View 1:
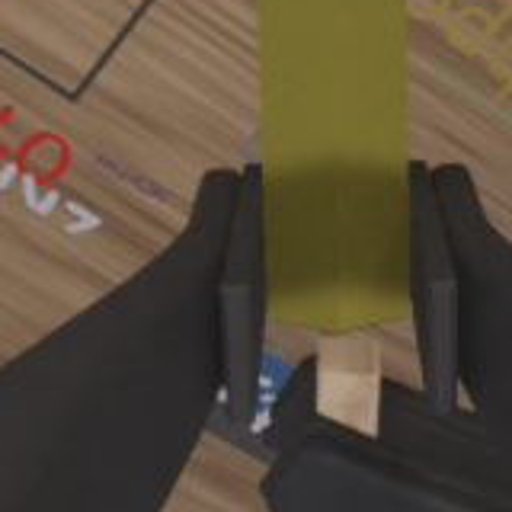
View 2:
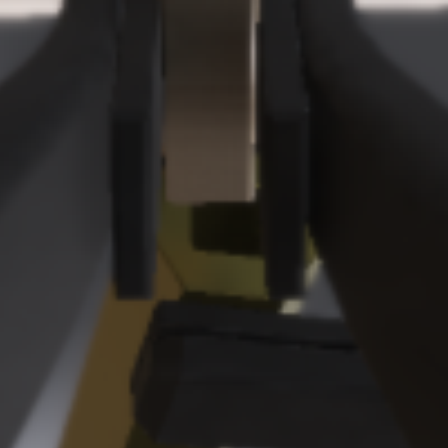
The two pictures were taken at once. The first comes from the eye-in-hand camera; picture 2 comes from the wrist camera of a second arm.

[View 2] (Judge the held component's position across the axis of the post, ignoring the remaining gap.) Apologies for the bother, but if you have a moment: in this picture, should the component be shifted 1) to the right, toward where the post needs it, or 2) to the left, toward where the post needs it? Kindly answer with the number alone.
2

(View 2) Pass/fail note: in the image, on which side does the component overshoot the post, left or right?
Right

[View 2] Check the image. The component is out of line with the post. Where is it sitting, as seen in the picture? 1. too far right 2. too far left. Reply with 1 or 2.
1

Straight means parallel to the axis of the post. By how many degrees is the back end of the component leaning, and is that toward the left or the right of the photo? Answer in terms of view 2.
12.2°, toward the left.

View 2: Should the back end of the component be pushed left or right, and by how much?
Right, 12.2°

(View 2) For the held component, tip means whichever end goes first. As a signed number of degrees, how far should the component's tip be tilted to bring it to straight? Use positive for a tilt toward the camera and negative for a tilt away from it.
-3.0°

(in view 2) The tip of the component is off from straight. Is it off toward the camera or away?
toward

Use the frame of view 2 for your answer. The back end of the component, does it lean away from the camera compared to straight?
Yes

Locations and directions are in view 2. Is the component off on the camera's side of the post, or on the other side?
the other side

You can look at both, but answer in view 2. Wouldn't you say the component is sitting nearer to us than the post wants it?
No

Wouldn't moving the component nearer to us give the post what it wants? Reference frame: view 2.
Yes
